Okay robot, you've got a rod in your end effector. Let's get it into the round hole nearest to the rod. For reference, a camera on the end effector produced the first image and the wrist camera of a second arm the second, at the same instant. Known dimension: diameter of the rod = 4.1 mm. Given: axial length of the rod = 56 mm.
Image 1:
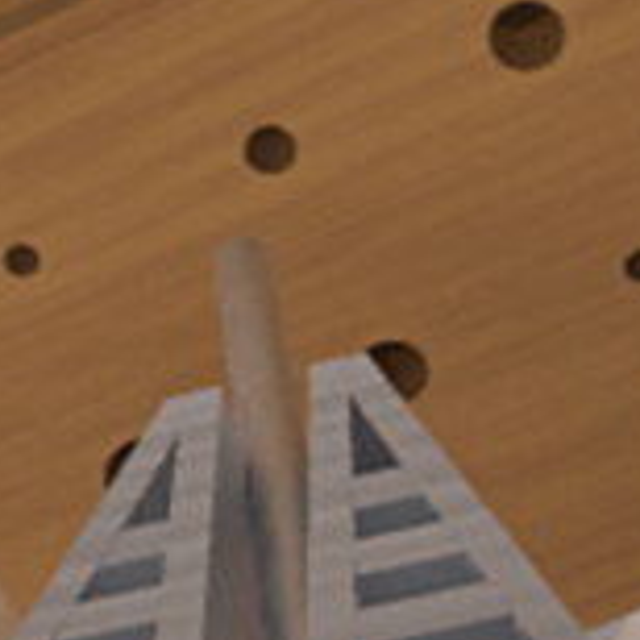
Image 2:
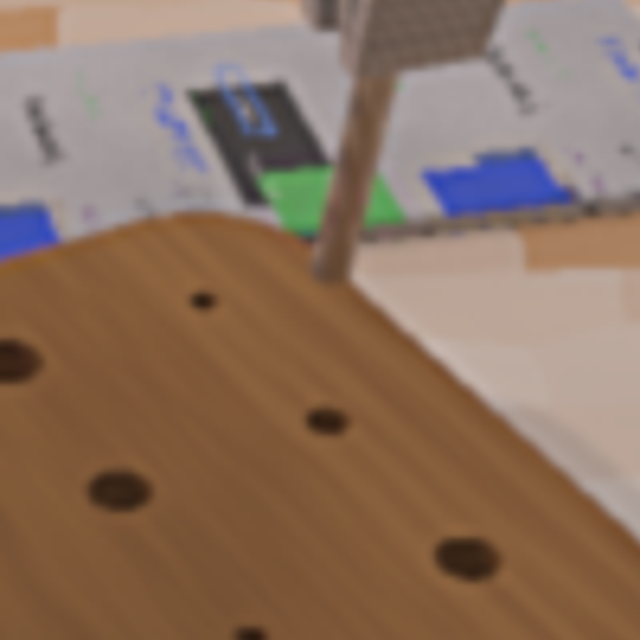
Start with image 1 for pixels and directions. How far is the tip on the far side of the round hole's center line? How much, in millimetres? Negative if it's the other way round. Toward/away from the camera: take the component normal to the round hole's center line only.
0.3
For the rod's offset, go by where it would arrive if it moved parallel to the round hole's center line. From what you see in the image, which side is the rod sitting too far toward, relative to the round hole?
The left
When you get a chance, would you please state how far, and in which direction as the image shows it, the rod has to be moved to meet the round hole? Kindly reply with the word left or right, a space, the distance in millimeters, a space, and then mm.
right 1.9 mm
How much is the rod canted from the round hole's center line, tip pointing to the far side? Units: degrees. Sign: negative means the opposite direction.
7
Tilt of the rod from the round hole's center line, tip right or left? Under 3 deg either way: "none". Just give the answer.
left
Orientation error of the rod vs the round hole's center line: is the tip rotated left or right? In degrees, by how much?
left, 6 deg
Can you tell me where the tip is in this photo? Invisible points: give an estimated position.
(242, 258)
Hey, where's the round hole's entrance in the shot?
(270, 150)
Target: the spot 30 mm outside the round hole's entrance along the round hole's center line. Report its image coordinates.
(264, 374)
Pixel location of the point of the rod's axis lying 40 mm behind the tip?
(296, 583)
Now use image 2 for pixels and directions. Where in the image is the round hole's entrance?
(327, 421)
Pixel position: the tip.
(329, 276)
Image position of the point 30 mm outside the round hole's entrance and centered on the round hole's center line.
(342, 156)
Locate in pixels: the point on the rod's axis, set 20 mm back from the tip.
(369, 108)
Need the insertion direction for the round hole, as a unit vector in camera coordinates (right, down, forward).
[0.00, 0.91, 0.42]
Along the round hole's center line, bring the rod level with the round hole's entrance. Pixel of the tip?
(322, 409)
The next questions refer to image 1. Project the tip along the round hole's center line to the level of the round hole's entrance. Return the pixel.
(247, 152)
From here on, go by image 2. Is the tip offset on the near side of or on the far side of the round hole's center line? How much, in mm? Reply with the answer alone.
far side, 1.8 mm
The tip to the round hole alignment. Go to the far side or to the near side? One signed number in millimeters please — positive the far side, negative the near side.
-1.8
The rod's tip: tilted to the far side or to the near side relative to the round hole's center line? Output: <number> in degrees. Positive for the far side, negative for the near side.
5
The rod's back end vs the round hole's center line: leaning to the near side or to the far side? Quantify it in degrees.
near side, 5 deg
